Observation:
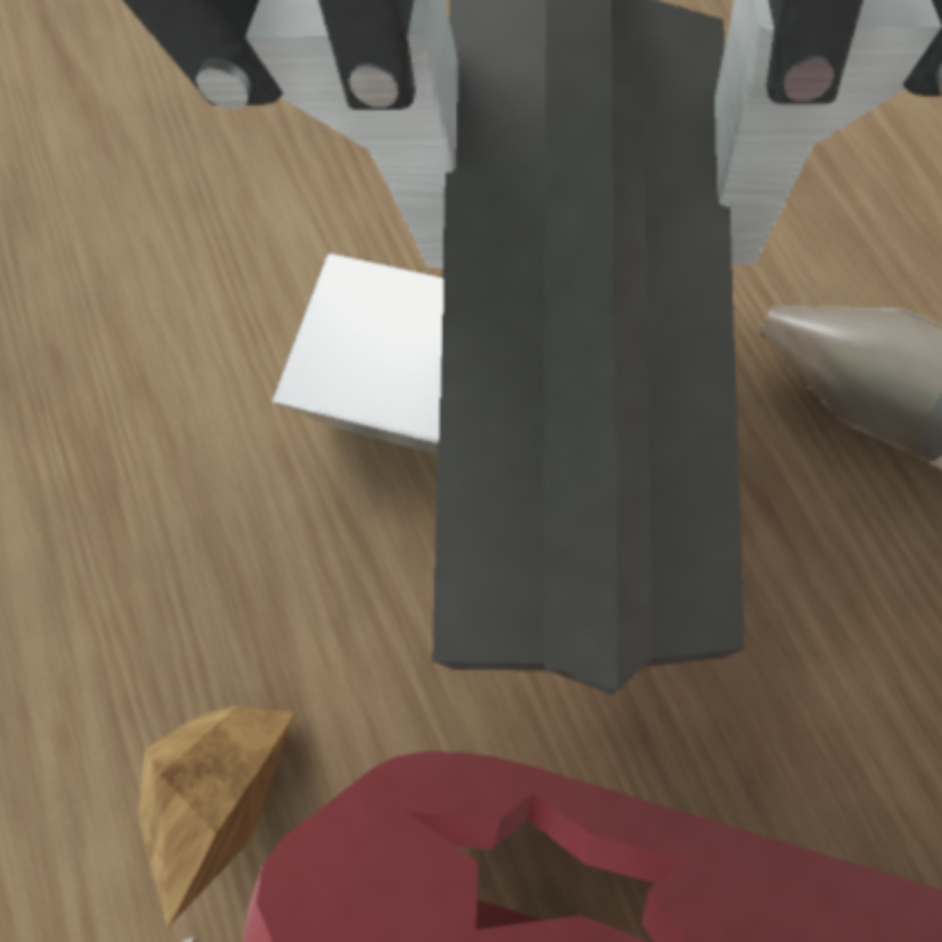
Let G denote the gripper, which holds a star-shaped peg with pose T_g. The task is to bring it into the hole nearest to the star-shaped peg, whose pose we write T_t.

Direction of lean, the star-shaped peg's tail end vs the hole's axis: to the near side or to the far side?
near side

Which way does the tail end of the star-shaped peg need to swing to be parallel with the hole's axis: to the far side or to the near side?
far side

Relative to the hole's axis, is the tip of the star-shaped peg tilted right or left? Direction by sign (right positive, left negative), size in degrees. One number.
14

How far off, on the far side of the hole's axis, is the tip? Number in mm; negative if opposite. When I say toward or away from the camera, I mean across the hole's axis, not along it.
-2

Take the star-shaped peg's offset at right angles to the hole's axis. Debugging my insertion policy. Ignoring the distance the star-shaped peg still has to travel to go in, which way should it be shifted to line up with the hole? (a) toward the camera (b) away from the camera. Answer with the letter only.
b
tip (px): (585, 652)
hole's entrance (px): (559, 861)
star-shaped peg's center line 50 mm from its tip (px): (584, 255)
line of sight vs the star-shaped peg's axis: 76°
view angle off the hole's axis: 68°
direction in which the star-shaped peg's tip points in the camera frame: [0.00, 0.99, -0.13]
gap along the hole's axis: 23 mm
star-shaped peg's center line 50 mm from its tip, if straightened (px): (671, 280)
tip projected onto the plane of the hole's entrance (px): (537, 861)
